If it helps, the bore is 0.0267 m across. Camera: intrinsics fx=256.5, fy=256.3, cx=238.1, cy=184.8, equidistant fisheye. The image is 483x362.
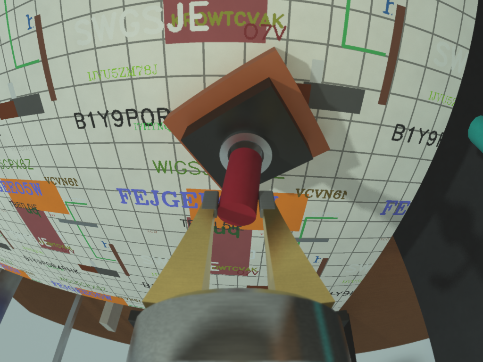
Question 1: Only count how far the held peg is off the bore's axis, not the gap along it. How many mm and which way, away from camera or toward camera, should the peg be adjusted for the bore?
2 mm toward the camera.
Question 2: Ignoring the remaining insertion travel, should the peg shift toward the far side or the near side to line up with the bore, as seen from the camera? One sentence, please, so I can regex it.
It should shift toward the near side.
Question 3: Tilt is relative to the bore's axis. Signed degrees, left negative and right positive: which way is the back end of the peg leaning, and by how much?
-5°
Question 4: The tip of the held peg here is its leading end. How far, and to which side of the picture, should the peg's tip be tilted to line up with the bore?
5° to the left
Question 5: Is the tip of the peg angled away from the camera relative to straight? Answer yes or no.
no
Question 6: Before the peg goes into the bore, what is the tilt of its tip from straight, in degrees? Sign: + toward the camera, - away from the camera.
+9°
